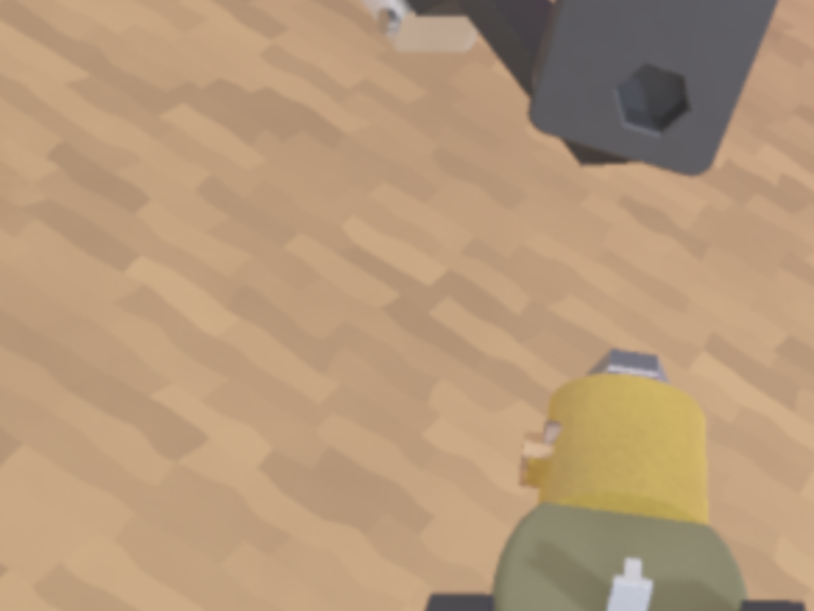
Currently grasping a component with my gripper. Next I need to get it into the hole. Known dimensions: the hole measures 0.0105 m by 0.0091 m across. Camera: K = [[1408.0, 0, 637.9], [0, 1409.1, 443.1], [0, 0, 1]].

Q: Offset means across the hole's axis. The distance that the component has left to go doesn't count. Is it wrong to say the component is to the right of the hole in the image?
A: Yes
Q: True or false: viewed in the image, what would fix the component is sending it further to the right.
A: True
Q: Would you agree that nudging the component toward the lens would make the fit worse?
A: Yes
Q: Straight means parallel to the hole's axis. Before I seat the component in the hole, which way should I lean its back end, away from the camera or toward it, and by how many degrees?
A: Away from the camera, by 2 degrees.
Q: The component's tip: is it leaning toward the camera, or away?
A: away
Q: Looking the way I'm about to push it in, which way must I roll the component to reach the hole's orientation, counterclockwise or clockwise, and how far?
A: Clockwise, 9°.
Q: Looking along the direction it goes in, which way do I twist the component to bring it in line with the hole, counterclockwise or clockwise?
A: Twist it 9° clockwise.
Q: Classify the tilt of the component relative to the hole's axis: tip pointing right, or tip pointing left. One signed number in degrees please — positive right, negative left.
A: 0
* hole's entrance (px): [652, 101]
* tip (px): [628, 383]
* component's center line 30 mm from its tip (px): [620, 584]
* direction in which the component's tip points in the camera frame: [0.02, -0.61, 0.79]
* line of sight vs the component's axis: 35°
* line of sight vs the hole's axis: 26°
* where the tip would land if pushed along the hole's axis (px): [638, 89]
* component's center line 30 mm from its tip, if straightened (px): [620, 594]
